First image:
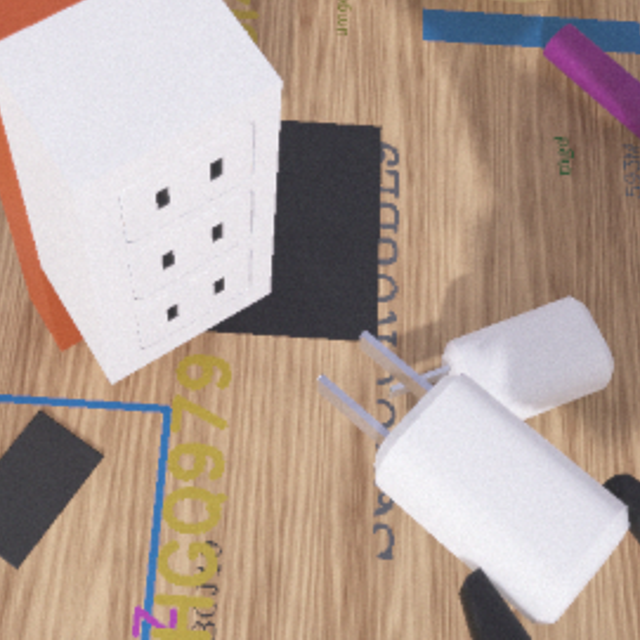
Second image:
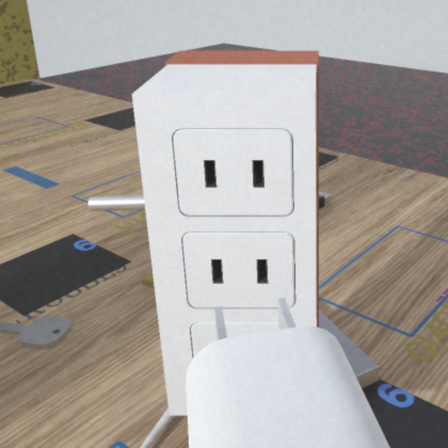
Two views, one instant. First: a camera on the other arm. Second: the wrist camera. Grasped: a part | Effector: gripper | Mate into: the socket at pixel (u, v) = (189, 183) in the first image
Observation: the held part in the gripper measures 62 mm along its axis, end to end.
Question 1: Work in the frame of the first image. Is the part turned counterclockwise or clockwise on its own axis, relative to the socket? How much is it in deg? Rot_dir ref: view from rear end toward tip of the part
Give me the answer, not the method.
0 degrees
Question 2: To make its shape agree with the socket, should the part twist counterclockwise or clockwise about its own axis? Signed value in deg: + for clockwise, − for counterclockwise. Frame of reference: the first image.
0
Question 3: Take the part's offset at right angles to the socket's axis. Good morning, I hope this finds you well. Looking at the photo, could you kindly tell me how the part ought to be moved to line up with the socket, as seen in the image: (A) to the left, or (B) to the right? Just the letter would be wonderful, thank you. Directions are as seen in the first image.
A
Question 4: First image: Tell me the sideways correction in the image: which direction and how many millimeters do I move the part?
Left, 5.1 mm
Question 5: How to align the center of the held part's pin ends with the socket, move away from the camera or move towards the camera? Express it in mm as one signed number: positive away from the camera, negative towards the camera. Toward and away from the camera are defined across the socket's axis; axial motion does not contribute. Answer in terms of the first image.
-14.8
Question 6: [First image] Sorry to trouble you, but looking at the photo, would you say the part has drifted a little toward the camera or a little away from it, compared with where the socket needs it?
away
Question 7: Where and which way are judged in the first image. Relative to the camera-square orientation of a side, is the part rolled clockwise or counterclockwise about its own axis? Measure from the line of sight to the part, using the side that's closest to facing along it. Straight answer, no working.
clockwise
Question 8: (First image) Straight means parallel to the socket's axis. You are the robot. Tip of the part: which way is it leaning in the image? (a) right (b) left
b
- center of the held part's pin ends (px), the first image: (340, 359)
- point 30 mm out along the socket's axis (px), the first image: (268, 300)
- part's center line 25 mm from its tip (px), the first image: (437, 442)
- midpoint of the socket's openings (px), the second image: (234, 174)
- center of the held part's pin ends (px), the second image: (250, 315)
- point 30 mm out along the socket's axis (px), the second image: (215, 226)
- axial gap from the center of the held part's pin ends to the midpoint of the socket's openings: 43.8 mm
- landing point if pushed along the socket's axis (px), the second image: (268, 218)
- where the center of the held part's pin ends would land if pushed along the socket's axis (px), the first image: (226, 193)
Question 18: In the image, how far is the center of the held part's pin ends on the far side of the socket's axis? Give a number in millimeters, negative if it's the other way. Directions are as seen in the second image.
10.2
